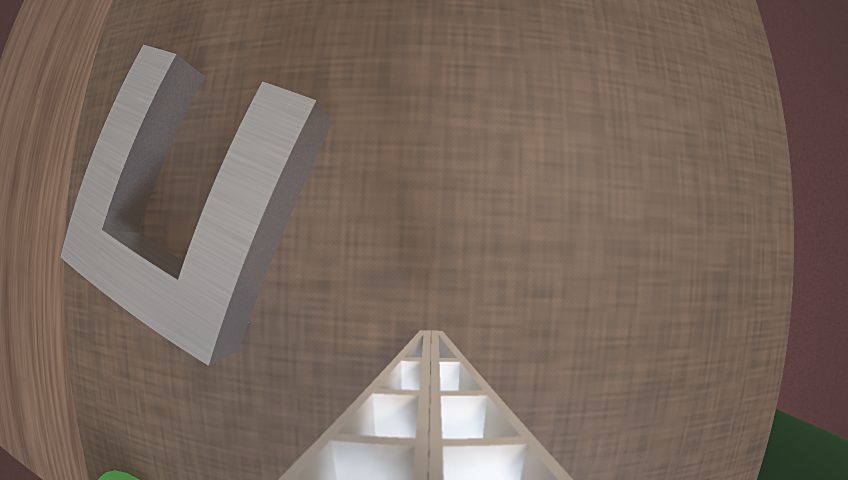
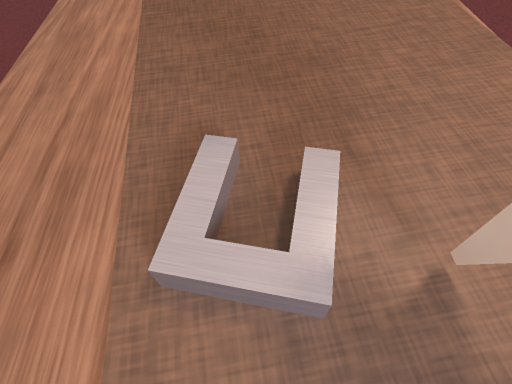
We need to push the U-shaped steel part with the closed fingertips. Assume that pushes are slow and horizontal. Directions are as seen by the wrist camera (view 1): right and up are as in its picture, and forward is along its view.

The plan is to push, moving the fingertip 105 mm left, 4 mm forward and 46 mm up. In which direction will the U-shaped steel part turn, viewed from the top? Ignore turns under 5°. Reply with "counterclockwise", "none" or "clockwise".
none

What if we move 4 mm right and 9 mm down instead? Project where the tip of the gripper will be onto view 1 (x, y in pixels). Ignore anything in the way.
(443, 363)
